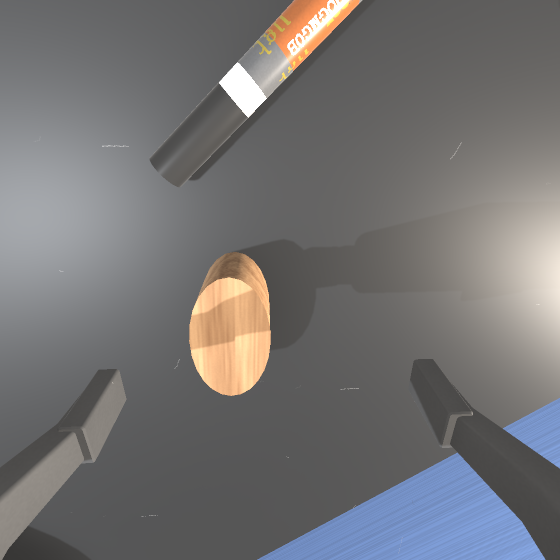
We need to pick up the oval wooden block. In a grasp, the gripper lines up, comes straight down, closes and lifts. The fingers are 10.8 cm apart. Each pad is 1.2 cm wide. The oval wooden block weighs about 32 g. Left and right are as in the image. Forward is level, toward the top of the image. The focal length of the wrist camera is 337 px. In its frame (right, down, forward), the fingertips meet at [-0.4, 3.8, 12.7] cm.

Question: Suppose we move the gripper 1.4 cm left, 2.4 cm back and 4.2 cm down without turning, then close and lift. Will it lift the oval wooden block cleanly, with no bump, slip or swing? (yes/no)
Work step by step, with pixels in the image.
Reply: Open fingertips: [134, 364] and [344, 358]
Their height above the table: 1.4 cm
Way in: clear.
The fingers overlap it by 1.7 cm from their tips.
Width at the pads: 2.8 cm
Once gripped, the pads press on it about 25° from head-on.
Weight: about 32 g
Center of mass: [233, 323], 2.4 cm horizontally from the middle of where it's gripped
The pads can hold that.
Answer: yes
